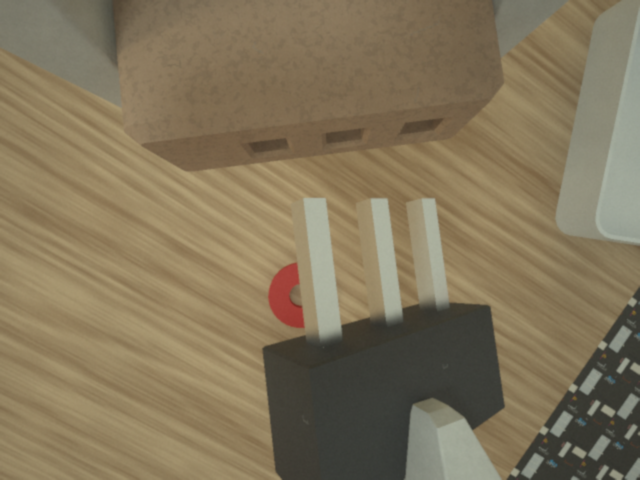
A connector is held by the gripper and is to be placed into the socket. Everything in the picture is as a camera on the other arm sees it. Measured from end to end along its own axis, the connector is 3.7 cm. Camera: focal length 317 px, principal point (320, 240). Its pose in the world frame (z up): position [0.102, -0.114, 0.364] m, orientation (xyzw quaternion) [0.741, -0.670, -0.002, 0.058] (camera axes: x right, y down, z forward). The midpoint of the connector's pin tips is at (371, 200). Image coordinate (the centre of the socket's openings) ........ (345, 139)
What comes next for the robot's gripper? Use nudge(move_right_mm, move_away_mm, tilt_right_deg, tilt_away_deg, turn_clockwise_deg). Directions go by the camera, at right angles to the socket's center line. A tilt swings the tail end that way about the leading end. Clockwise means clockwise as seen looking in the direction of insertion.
nudge(-2.8, -2.5, 0, 0, -35)
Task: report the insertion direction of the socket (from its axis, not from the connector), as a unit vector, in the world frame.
[0.97, 0.21, -0.15]
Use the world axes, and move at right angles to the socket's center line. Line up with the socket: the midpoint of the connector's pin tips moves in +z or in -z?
+z
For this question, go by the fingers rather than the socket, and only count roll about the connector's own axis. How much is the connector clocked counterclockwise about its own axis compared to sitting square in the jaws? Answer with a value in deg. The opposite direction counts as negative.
-10
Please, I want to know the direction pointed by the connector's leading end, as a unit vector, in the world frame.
[0.97, 0.21, -0.15]
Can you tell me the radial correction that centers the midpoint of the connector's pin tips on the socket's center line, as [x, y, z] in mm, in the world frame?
[-0.4, 3.3, 1.9]
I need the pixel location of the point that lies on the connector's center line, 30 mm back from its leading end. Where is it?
(395, 389)
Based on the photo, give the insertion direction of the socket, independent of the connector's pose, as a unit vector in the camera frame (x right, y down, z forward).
[-0.12, -0.99, 0.05]
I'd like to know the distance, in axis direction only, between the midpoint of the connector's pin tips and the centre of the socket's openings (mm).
9.7 mm
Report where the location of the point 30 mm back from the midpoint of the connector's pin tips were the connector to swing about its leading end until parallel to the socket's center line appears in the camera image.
(395, 389)
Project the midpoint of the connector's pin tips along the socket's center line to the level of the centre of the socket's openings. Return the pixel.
(363, 141)
